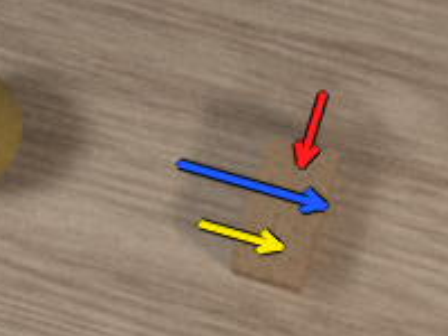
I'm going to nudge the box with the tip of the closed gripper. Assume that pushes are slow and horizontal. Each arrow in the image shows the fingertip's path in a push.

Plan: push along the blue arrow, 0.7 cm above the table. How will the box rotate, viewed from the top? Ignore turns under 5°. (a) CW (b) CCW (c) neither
a
